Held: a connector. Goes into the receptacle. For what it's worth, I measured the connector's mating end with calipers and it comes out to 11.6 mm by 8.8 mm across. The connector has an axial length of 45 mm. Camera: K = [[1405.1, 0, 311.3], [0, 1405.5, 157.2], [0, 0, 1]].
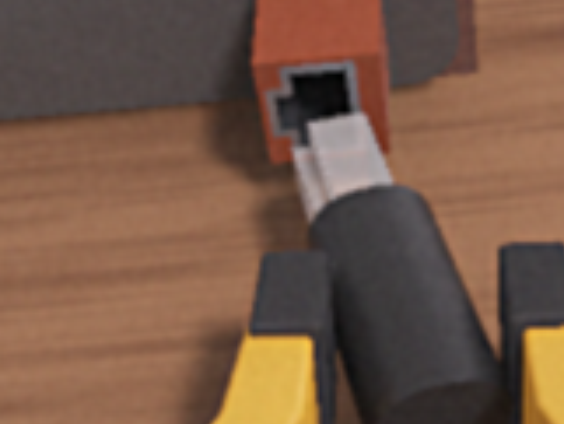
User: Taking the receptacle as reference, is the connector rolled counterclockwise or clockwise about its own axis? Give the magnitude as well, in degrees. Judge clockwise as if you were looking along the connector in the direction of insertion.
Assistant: Clockwise, 3 degrees
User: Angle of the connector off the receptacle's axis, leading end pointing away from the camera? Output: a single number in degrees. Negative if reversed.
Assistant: 4
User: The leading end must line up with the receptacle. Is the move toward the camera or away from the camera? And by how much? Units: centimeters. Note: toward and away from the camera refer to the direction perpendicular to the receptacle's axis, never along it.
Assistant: Toward, 0.07 cm
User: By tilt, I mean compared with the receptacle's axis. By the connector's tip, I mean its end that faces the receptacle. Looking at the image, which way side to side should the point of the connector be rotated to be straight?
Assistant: Right
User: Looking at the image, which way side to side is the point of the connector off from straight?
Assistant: Left
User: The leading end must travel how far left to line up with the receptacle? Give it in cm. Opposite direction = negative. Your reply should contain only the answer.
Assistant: 0.21
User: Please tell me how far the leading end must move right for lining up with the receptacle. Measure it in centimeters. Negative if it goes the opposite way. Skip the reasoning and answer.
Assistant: -0.21
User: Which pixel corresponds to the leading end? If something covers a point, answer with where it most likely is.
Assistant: (339, 155)
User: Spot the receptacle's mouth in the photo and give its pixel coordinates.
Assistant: (323, 109)
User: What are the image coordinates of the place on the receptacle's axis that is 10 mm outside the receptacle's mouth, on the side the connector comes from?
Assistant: (322, 163)
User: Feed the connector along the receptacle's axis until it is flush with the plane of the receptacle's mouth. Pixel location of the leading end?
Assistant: (339, 114)
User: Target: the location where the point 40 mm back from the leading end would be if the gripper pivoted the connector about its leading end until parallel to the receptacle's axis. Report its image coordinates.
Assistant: (336, 422)
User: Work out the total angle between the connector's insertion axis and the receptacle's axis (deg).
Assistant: 14 degrees
